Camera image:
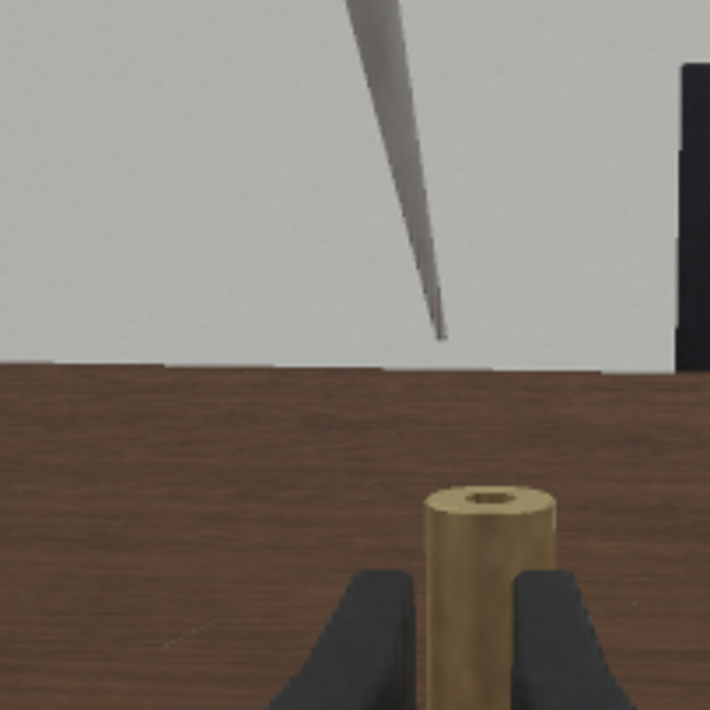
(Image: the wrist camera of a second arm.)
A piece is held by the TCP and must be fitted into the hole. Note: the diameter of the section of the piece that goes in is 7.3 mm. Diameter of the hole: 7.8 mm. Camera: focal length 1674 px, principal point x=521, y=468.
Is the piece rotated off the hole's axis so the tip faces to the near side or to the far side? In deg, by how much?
near side, 7 deg
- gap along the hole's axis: 25.4 mm
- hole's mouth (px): x=490, y=498
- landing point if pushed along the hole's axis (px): x=443, y=524
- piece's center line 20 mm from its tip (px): x=411, y=193
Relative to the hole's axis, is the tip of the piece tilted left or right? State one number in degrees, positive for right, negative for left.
11
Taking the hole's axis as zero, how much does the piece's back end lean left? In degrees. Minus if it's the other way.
11
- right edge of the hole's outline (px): x=516, y=498
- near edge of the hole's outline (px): x=490, y=503
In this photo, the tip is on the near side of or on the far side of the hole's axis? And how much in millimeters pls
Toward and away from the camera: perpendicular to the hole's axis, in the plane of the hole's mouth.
Hard to tell from this view: somewhere between 24.0 mm to the near side and 13.0 mm to the near side. A closer look or another angle would help.
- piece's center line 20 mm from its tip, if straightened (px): x=441, y=190
